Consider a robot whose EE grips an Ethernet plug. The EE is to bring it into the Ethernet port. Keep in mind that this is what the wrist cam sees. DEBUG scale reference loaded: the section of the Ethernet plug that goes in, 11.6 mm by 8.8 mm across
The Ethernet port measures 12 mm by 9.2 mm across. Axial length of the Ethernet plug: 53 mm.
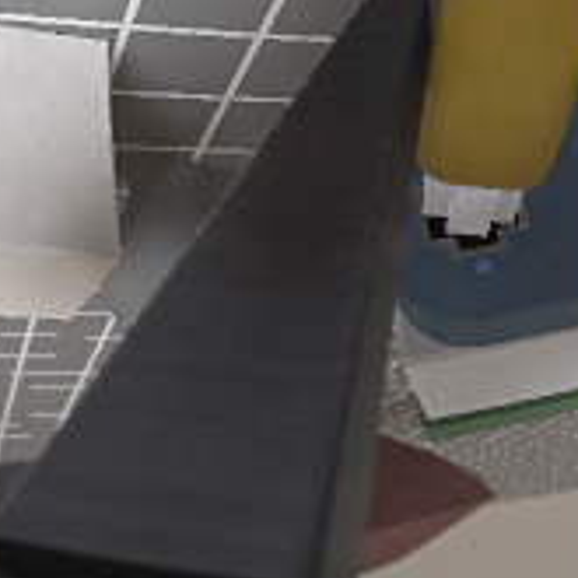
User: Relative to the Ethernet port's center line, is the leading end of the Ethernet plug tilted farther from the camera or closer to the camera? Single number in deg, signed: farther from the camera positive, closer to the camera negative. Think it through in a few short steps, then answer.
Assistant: Leading end at (468, 197)
30 mm back along its center line: (502, 68)
If it were straight, that would be at (456, 100)
The difference has a component of 28.8 px farther from the camera
At about 8.41 px/mm, that's 28.8 / 8.41 = 3.4 mm
Its back end leans asin(3.4 / 30) = 7° that way, so its leading end points closer to the camera
So: -7
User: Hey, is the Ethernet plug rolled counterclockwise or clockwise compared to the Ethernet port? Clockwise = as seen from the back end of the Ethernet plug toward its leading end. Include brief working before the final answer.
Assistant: Across its leading end, its midline runs from (423, 192) to (512, 201)
Matched to the Ethernet port, that would run from (423, 202) to (511, 191)
So it's rolled about 14° clockwise
So: clockwise
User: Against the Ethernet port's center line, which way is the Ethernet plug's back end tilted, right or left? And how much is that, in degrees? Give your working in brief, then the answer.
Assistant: Leading end at (468, 197)
30 mm back along its center line: (502, 68)
If it were straight, that would be at (456, 100)
The difference has a component of 50.1 px right
At about 9.39 px/mm, that's 50.1 / 9.39 = 5.3 mm
Its back end leans asin(5.3 / 30) = 10° that way, so its leading end points left
So: 10° right
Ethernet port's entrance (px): (470, 207)
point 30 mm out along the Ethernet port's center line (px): (459, 116)
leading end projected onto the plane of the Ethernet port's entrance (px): (469, 208)
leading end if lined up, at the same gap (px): (469, 196)
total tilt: 12°
